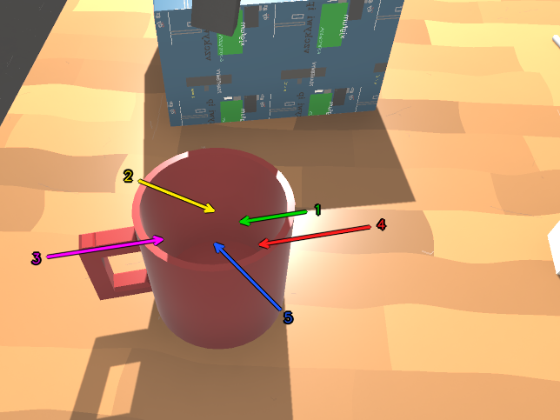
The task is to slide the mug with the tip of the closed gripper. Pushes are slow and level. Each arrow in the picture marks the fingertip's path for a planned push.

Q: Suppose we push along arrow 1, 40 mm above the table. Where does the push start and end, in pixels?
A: From (305, 211) to (241, 221)

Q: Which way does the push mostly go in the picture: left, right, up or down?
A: left

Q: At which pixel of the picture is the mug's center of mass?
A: (206, 260)

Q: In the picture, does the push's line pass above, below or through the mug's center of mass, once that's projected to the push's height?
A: Above it

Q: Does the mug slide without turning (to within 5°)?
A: No.
